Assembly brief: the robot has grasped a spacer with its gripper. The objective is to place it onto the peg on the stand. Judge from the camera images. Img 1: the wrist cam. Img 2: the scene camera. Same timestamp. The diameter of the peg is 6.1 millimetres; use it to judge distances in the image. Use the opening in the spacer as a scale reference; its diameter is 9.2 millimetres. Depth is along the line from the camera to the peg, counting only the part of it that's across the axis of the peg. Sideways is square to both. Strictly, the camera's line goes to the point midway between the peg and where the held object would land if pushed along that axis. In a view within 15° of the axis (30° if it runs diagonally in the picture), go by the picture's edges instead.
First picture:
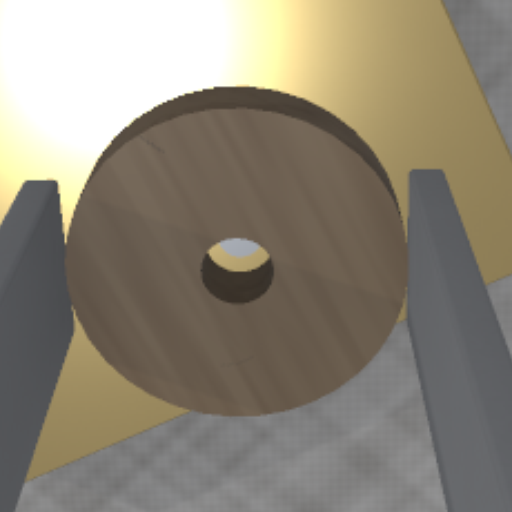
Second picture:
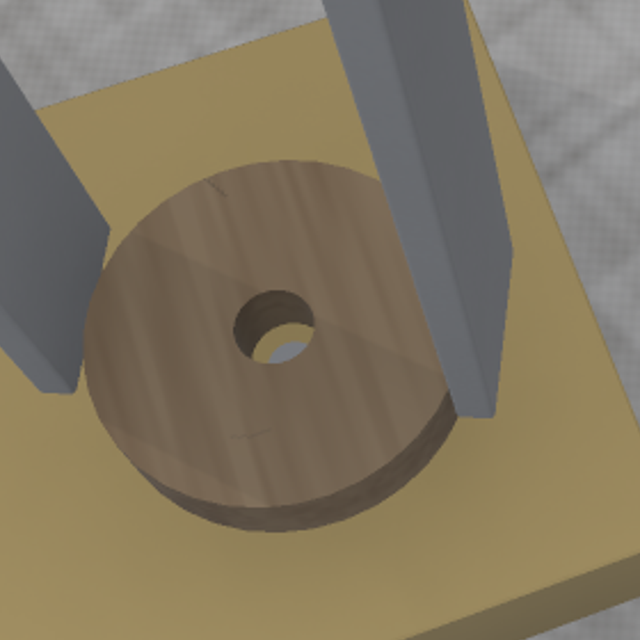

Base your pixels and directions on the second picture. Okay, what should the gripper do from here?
It's lined up and straight, so push it straight on.
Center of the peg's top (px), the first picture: [239, 236]
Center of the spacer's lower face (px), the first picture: [239, 240]
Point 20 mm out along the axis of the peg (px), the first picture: [234, 307]
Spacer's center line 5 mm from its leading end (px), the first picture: [238, 257]
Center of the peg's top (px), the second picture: [293, 364]
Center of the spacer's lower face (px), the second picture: [290, 358]
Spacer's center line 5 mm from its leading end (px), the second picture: [281, 341]
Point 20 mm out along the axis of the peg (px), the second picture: [255, 292]
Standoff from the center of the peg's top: 1.6 mm
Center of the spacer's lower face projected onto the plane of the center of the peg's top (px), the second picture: [293, 364]
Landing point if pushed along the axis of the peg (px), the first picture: [239, 235]
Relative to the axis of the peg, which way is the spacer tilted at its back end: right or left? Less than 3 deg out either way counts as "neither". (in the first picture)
neither
